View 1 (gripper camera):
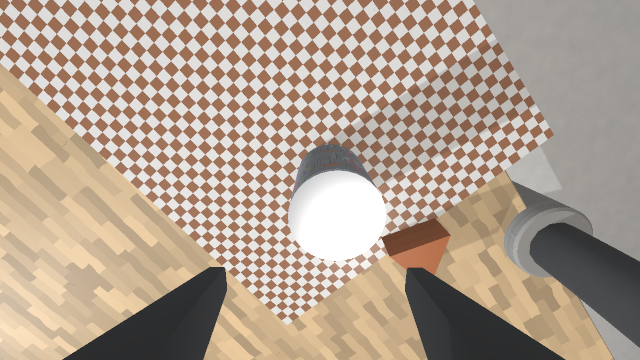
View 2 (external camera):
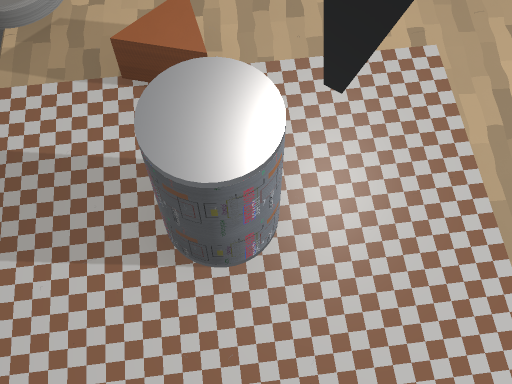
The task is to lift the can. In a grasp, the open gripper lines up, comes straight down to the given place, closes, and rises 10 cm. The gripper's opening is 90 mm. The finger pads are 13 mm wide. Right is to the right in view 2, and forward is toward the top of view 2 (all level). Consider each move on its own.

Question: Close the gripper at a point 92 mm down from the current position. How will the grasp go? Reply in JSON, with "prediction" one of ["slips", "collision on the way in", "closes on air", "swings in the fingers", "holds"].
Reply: {"prediction": "collision on the way in"}

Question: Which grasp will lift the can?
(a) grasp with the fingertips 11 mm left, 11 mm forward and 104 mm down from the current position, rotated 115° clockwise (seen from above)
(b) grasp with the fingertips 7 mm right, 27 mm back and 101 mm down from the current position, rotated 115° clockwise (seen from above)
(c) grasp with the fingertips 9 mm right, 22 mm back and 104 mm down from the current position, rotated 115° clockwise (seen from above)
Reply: (a)

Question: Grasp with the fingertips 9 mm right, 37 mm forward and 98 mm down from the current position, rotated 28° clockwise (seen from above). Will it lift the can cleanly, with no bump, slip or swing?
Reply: No

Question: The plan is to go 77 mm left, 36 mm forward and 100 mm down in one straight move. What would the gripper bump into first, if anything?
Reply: The can

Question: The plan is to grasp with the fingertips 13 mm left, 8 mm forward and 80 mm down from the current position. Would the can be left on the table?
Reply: No.

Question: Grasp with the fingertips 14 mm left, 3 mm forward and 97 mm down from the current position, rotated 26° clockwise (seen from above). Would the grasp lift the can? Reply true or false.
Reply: true

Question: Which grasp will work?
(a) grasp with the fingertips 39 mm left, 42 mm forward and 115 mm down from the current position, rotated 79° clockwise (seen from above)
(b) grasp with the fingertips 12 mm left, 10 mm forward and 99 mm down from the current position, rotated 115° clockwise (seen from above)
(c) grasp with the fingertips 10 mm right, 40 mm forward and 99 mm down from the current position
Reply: (b)

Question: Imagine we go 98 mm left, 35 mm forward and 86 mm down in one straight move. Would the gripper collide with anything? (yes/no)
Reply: yes

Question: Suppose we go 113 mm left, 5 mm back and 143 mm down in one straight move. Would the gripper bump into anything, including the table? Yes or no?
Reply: Yes

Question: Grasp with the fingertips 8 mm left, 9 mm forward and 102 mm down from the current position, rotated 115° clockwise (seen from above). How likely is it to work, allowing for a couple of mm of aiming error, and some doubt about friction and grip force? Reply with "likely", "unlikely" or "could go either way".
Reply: likely
